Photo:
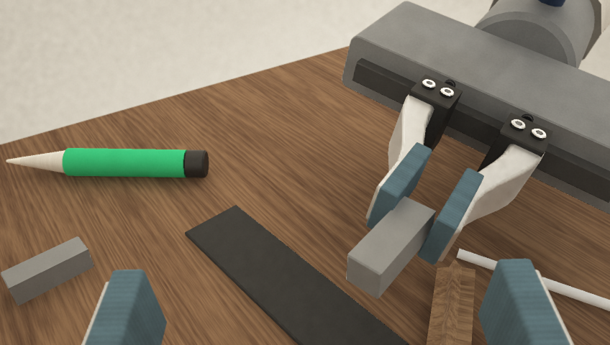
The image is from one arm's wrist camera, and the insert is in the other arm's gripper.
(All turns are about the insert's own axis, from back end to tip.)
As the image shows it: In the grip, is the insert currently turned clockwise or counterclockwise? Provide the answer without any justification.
counterclockwise
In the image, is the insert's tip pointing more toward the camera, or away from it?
toward
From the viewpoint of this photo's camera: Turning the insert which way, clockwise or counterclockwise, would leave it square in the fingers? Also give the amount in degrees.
clockwise, 11°
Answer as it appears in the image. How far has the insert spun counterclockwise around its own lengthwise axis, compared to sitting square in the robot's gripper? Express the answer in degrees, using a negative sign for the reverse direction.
11
